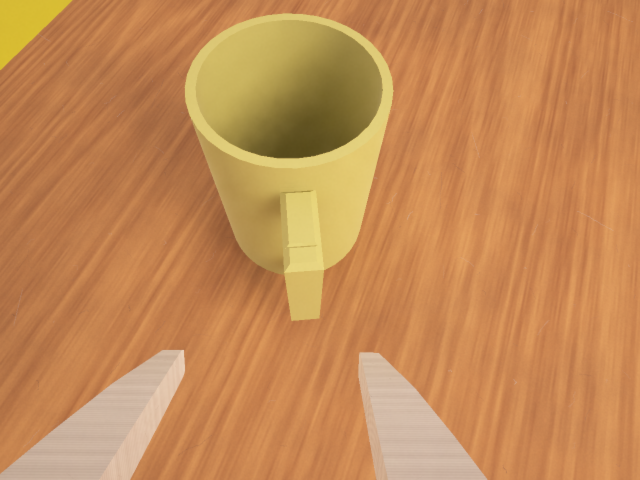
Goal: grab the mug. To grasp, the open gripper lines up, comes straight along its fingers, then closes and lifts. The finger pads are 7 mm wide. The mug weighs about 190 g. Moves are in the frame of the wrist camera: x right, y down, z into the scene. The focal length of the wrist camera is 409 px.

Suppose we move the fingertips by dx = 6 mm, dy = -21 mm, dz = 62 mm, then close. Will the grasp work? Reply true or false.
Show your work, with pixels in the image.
Open fingertips: [247, 264] and [358, 266]
Their height above the table: 35 mm
Way in: clear.
The fingers overlap it by 34 mm from their tips.
Width at the pads: 12 mm
Once gripped, the pads press on it head-on.
Weight: about 190 g
Center of mass: [295, 184]
The pads can hold that.
Answer: true

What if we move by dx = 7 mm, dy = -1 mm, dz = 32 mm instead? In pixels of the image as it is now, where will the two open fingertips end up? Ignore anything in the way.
[234, 329] and [369, 331]

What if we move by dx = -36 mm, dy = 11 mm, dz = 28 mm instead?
[103, 366] and [242, 368]

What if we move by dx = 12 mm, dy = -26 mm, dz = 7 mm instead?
[234, 261] and [398, 264]

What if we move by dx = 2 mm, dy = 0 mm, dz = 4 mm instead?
[196, 356] and [365, 358]
